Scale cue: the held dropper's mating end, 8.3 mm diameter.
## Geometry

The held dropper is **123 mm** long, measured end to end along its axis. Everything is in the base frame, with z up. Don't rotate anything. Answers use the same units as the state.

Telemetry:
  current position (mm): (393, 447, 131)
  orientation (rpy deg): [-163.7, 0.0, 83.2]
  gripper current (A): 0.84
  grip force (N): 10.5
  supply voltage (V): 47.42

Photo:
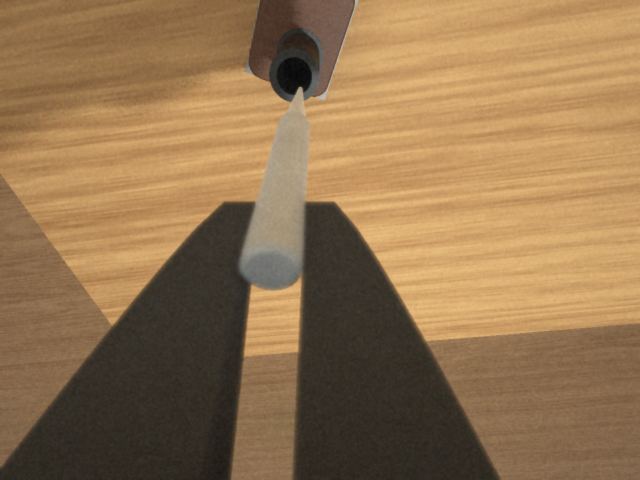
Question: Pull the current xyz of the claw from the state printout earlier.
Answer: (393, 447, 131)

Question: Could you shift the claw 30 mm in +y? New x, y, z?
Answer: (393, 477, 131)
